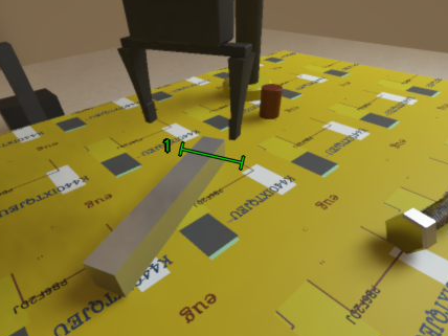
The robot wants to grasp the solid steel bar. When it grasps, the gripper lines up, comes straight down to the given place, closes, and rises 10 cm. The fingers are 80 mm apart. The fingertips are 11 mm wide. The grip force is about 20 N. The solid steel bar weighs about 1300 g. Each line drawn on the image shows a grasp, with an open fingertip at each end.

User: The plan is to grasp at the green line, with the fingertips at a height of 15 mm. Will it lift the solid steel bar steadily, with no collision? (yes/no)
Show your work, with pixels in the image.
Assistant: Open fingertips: (181, 149) and (242, 162)
Way in: clear.
The fingers overlap it by 14 mm from their tips.
Width at the pads: 28 mm
Once gripped, the pads press on it head-on.
Weight: about 1300 g
Center of mass: (173, 198), 85 mm horizontally from the middle of where it's gripped
That's more twist than the pads can resist.
Answer: no
